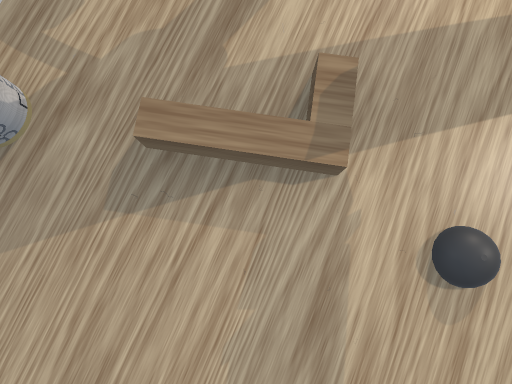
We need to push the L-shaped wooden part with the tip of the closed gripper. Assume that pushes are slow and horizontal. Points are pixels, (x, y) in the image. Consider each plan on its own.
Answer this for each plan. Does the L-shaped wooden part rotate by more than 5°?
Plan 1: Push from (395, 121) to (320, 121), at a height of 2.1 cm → No.
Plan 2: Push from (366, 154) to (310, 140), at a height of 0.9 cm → No.
